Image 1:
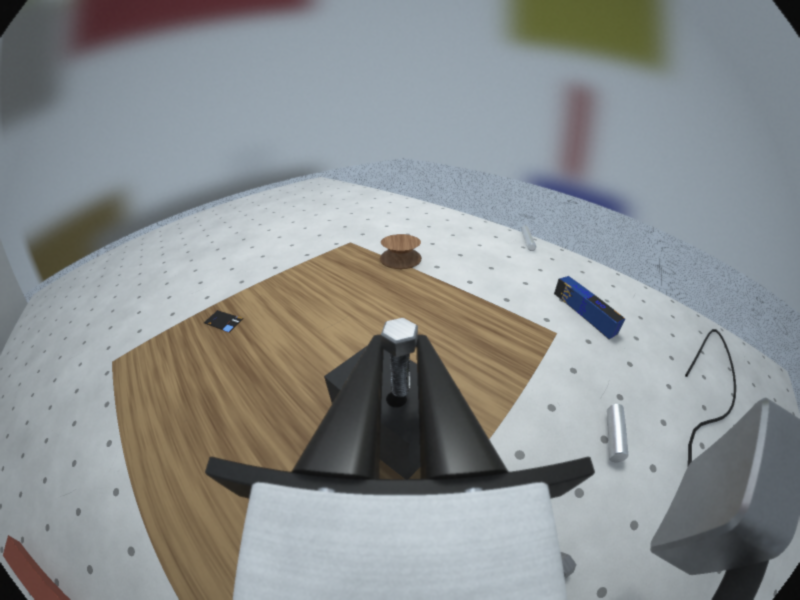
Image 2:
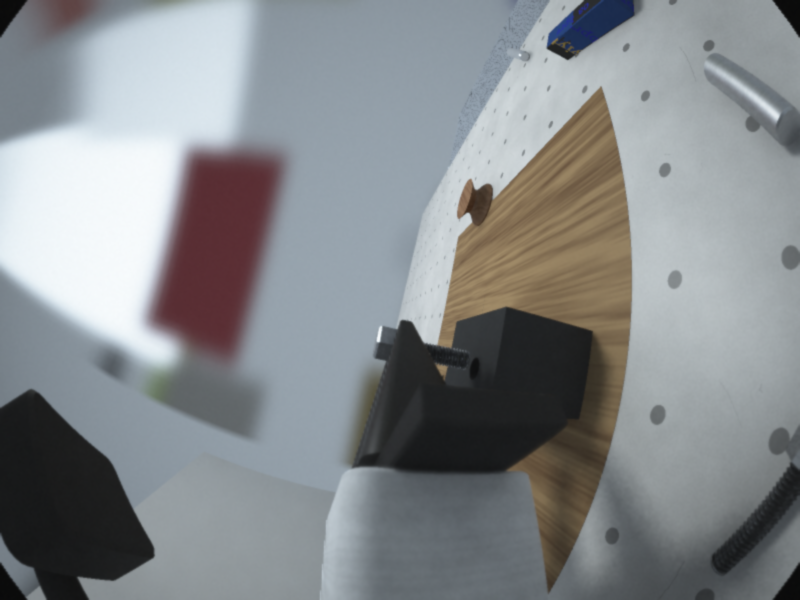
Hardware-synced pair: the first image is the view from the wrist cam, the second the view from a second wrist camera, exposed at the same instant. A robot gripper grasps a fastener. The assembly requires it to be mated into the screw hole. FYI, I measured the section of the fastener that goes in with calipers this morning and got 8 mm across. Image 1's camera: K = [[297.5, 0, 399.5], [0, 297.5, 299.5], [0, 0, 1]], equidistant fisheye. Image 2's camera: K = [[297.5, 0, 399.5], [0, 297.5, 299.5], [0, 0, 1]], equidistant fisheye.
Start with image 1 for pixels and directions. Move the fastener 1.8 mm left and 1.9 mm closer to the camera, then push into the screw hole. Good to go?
Yes. It's already straight, so go ahead.
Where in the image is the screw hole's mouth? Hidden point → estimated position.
(396, 399)
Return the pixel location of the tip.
(400, 390)
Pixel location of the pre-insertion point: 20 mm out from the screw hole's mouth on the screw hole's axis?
(395, 370)
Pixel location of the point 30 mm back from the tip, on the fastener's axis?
(399, 342)
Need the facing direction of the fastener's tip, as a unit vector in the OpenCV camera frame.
[0.01, 0.81, 0.58]
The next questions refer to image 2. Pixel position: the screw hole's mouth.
(474, 368)
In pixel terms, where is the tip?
(466, 360)
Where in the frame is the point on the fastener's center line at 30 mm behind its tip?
(393, 345)
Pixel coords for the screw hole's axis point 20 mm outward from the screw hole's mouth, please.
(427, 359)
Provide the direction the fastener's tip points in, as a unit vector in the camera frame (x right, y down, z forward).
[0.97, 0.23, 0.11]
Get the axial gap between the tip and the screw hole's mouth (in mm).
4.1 mm
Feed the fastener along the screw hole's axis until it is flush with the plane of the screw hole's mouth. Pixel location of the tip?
(475, 362)
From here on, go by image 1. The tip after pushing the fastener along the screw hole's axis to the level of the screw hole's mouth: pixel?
(400, 395)
